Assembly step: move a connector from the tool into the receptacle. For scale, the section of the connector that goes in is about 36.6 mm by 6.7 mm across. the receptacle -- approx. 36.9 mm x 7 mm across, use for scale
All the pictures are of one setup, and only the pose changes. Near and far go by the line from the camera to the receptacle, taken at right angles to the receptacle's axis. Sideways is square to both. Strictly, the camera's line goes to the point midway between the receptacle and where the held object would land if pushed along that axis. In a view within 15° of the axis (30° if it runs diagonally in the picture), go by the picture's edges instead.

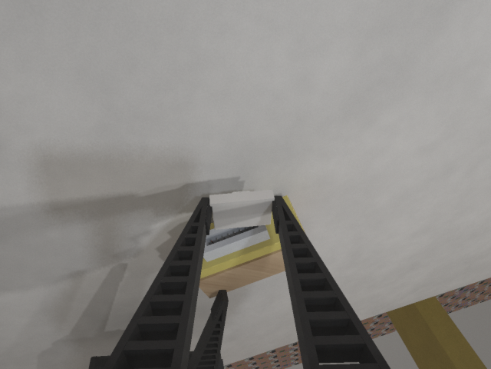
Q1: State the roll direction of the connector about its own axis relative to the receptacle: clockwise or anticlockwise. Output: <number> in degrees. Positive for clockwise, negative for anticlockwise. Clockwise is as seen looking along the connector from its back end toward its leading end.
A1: +8

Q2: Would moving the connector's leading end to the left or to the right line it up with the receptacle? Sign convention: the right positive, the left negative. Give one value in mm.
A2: -9

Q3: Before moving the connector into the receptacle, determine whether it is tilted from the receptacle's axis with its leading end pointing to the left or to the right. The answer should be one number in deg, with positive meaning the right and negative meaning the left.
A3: -15
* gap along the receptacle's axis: 5 mm

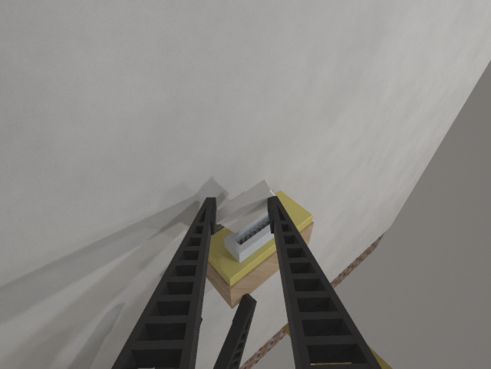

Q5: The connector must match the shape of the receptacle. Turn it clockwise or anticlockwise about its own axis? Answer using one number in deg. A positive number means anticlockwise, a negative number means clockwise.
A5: +18

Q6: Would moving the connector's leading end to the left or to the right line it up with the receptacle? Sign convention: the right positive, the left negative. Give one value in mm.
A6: +2

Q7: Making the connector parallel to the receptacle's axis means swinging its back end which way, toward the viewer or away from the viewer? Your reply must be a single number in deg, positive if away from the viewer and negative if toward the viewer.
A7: +21

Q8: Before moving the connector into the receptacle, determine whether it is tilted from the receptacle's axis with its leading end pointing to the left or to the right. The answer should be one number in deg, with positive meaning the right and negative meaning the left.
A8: +21
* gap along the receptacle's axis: 11 mm

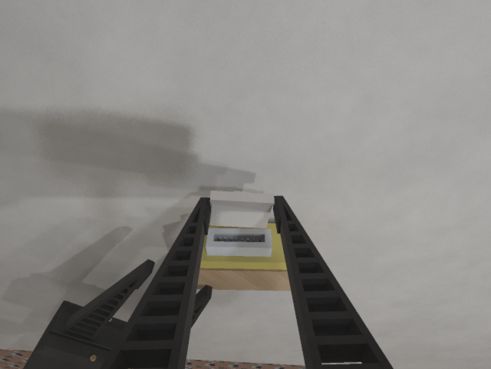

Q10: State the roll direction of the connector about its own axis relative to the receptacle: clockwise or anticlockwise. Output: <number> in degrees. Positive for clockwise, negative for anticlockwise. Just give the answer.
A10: -3

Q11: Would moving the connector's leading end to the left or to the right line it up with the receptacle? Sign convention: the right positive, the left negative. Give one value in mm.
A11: 0

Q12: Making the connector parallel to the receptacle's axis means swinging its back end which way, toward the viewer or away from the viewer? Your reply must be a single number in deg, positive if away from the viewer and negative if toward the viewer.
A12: +1

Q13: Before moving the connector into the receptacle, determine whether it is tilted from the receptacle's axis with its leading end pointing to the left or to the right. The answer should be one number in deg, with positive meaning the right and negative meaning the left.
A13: -7
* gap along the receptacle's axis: 20 mm

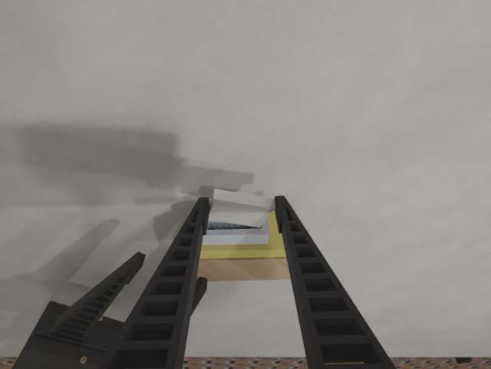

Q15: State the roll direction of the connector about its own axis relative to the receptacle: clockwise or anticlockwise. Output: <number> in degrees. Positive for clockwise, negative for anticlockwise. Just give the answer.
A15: 0

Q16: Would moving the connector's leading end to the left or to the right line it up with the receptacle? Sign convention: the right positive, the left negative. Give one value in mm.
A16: 0

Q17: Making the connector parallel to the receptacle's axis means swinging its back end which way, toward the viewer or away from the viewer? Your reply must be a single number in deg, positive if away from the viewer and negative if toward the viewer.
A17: +10

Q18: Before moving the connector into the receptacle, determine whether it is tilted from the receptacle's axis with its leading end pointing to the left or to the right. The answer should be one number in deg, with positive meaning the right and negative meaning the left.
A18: -17
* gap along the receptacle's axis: 6 mm

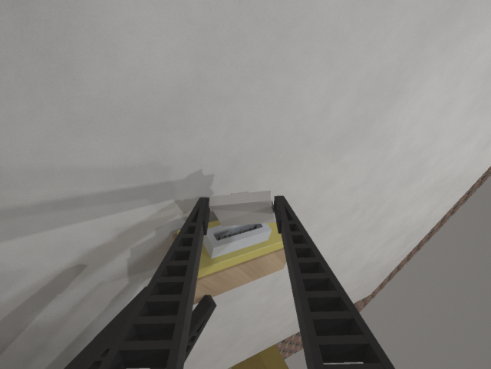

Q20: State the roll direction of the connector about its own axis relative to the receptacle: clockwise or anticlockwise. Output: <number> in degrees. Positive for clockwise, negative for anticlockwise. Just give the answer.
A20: +33

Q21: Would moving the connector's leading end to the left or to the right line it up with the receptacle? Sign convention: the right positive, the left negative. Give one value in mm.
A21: -5

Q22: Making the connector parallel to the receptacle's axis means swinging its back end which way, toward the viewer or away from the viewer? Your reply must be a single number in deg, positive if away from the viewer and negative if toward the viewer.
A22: +19

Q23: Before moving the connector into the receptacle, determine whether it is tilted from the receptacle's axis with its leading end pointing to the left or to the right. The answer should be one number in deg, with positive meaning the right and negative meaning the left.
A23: +22
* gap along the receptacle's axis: 13 mm

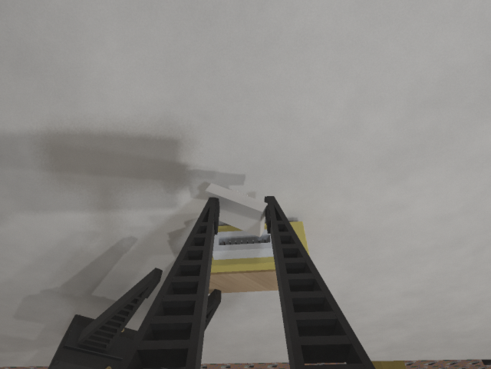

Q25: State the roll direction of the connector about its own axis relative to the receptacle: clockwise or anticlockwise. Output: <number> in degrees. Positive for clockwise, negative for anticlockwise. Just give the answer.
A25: +28

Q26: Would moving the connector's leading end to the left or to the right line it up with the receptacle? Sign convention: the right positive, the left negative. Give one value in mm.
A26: +4

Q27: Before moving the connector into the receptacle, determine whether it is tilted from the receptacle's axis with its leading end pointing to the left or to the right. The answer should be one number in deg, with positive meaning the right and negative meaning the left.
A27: -3
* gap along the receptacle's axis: 22 mm

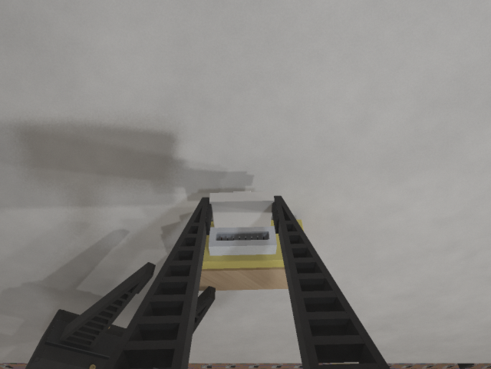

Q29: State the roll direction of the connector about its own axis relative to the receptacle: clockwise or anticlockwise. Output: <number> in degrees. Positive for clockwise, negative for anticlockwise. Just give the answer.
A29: 0

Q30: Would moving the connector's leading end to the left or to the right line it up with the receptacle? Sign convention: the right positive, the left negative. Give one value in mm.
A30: 0

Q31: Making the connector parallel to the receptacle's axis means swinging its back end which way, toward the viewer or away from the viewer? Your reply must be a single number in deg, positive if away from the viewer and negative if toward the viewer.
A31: 0

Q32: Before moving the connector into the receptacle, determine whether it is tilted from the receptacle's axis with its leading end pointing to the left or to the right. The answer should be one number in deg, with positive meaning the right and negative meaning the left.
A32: 0
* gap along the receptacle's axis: 14 mm

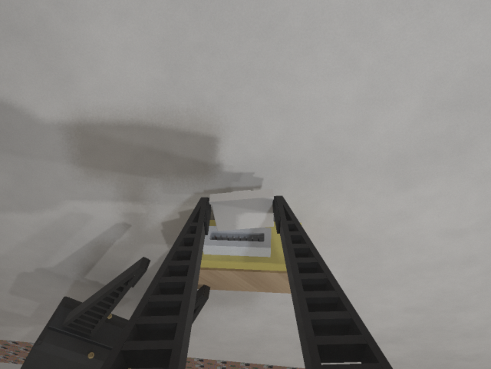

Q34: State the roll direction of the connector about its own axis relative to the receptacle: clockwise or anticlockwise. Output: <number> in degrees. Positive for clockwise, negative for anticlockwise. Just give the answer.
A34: -5

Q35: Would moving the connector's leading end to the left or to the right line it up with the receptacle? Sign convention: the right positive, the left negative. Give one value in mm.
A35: -6

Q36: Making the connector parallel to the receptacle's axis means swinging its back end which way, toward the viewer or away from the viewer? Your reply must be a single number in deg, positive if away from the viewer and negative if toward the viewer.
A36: -7

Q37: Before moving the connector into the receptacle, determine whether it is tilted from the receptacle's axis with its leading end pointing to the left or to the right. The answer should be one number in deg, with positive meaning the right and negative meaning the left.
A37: +3
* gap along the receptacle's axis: 12 mm
